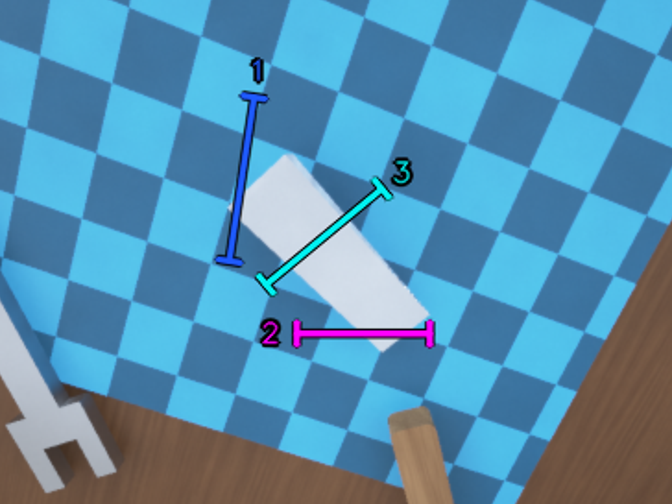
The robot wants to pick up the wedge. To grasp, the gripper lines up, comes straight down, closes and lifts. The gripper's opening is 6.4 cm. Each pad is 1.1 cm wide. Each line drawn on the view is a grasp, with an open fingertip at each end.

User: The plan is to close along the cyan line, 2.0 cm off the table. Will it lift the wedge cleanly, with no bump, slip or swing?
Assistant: Yes
